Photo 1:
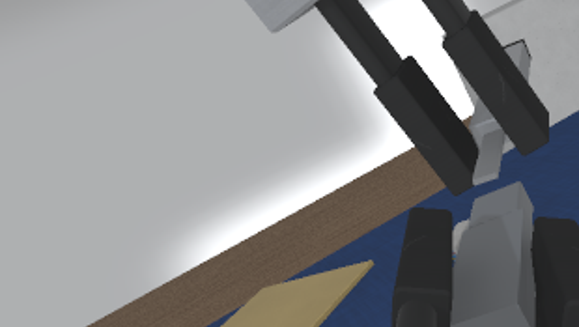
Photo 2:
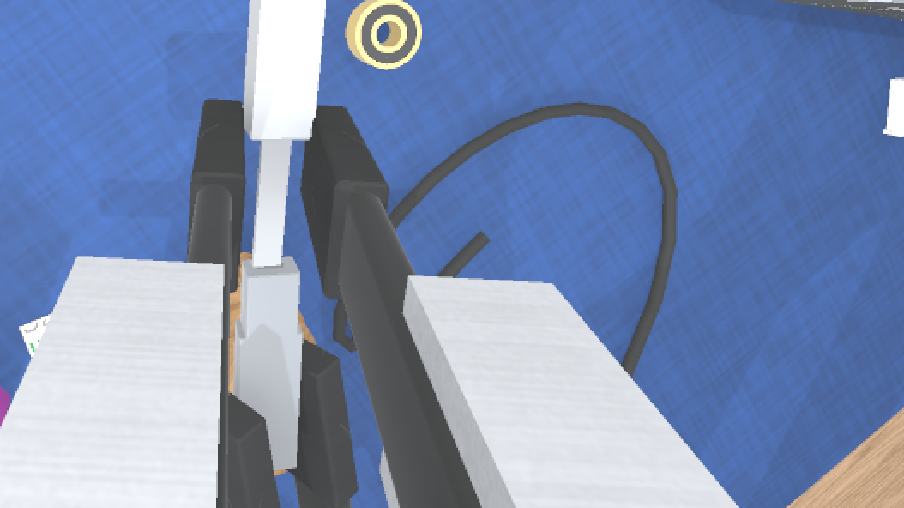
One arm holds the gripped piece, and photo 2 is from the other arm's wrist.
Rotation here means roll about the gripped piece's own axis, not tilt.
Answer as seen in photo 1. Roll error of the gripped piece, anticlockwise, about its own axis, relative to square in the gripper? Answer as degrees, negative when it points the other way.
31

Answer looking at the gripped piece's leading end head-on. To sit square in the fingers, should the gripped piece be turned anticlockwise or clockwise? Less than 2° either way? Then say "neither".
Anticlockwise

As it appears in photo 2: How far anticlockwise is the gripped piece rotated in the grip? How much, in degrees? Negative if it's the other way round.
-31

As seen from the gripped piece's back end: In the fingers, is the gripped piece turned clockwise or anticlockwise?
Anticlockwise

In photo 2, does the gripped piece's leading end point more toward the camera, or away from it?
Toward
